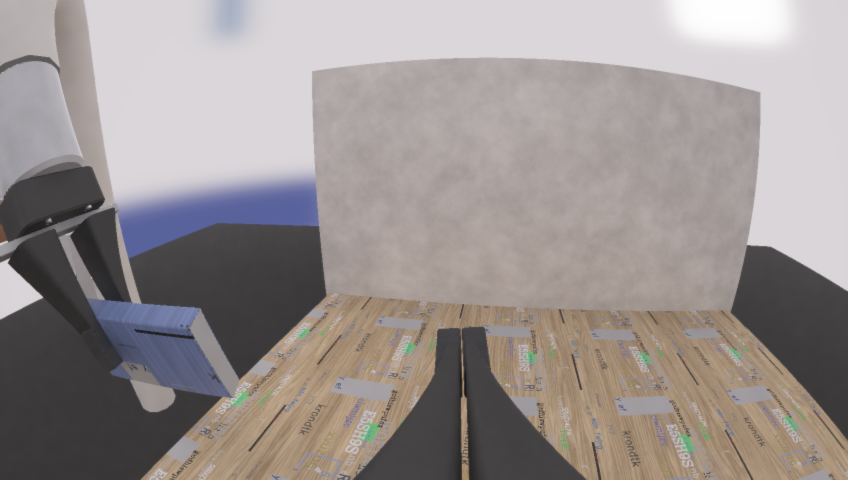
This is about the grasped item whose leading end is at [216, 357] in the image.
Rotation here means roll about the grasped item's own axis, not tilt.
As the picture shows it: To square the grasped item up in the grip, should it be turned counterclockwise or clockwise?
clockwise
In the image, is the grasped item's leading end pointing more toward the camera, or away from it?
toward
